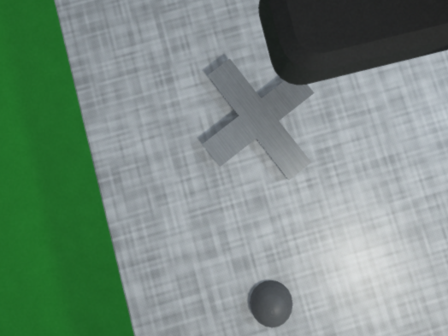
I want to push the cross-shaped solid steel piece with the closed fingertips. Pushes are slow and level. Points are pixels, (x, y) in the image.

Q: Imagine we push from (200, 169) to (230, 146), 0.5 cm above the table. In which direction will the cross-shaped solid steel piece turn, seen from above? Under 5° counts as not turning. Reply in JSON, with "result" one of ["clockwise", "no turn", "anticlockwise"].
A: {"result": "no turn"}
